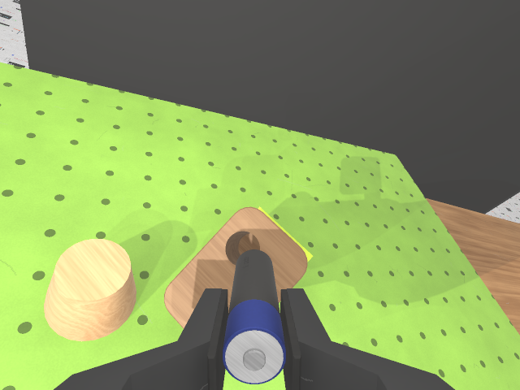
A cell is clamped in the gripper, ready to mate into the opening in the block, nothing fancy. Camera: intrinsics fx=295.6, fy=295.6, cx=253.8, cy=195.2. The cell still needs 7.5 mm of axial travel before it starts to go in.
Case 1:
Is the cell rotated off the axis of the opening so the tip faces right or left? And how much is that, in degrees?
Left, 7°

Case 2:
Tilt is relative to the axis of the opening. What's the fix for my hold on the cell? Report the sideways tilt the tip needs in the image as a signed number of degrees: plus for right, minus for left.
7°

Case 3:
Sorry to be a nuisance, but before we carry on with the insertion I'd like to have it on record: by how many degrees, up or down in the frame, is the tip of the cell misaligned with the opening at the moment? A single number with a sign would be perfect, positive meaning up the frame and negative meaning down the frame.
+18°

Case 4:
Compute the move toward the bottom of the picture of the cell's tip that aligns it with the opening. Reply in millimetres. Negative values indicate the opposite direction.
-6.6

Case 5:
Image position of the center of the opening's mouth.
(242, 248)

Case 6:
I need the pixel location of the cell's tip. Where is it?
(254, 266)

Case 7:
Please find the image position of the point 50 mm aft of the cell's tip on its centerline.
(254, 357)

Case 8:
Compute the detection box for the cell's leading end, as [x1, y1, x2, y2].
[235, 249, 272, 283]

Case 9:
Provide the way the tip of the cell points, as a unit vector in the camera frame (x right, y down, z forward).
[0.00, -0.16, 0.99]

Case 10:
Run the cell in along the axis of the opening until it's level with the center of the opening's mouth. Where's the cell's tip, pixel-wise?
(256, 265)
